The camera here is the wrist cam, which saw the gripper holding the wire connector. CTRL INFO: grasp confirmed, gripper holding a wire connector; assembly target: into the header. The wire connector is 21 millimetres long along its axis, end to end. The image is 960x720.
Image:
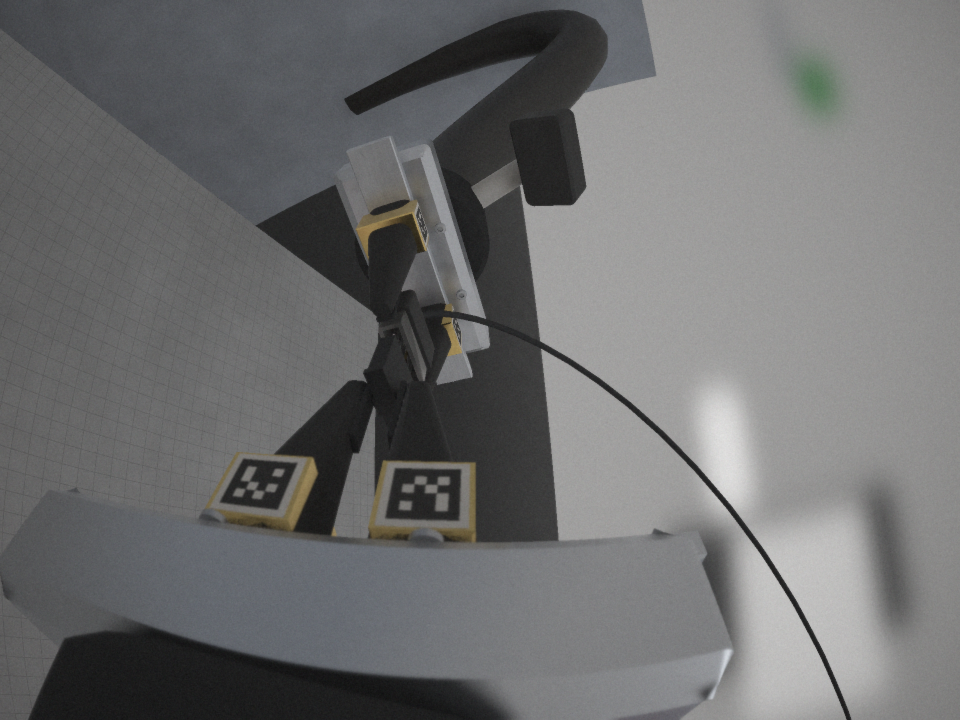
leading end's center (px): (399, 365)
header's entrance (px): (401, 357)
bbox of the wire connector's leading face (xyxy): [379, 334, 417, 393]
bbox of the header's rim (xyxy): [382, 327, 419, 385]
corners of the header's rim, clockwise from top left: (382, 331), (398, 327), (419, 381), (404, 385)
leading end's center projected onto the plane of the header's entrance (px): (403, 351)
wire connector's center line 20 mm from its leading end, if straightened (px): (388, 403)
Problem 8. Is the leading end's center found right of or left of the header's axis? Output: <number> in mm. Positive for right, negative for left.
0.0
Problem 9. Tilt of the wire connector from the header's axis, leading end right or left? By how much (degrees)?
0°
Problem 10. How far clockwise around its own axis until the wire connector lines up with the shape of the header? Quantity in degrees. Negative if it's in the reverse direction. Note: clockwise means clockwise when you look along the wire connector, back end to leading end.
0
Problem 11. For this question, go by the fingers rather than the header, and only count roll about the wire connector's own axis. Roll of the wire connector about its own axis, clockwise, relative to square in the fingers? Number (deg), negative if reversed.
-15
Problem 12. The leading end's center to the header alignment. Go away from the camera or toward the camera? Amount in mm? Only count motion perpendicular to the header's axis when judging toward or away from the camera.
away, 2.2 mm
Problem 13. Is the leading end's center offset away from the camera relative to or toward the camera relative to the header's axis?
toward
